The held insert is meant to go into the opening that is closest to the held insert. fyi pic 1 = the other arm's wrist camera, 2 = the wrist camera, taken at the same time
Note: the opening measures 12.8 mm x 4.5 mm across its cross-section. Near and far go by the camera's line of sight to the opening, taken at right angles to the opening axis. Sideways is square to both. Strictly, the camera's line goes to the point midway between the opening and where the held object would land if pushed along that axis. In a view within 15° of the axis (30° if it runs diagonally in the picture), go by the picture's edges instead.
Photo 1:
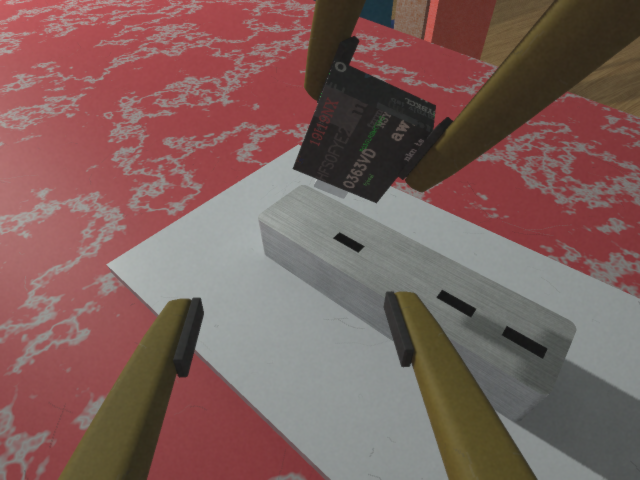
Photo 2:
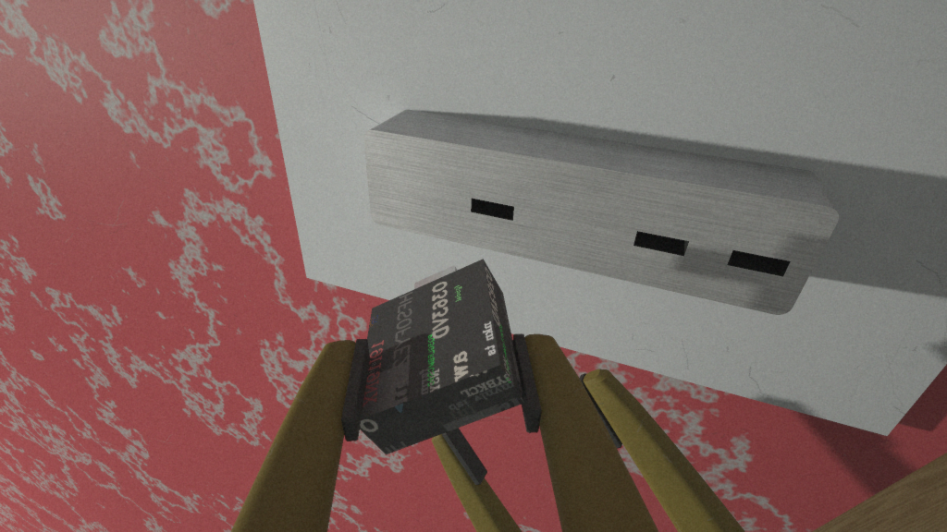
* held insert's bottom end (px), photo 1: (329, 189)
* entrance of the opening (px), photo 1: (348, 242)
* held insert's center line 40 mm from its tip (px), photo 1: (381, 100)
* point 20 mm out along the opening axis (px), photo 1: (350, 204)
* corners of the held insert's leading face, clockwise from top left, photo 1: (316, 180), (344, 192), (343, 198), (314, 187)
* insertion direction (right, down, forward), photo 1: [0.02, 0.70, 0.72]
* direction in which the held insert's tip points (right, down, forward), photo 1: [-0.30, 0.45, 0.84]
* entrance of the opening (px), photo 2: (492, 209)
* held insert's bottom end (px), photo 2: (437, 277)
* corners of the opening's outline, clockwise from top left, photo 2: (471, 198), (514, 206), (513, 220), (470, 212)
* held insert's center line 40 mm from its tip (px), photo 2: (439, 406)
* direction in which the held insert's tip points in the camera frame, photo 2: [-0.07, -0.56, 0.83]
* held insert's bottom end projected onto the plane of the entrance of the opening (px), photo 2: (476, 226)
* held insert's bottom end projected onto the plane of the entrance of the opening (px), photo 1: (329, 246)

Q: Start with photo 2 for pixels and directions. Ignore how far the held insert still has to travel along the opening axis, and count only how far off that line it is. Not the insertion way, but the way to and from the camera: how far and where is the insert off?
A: 8.1 mm too far from the camera

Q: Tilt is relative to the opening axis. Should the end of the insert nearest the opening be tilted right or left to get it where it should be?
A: right

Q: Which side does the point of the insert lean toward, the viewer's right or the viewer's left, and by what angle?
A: The viewer's left, 21°

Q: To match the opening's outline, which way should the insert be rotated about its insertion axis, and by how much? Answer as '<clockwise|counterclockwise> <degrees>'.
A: clockwise 28

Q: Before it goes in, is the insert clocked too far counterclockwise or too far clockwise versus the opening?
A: counterclockwise

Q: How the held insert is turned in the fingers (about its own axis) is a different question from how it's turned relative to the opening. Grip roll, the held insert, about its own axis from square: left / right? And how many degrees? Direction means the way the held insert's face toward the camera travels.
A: left, 27°

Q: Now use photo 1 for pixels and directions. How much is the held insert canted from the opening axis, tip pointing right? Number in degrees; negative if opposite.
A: -19

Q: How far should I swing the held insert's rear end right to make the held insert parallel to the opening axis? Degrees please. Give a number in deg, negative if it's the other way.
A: -19
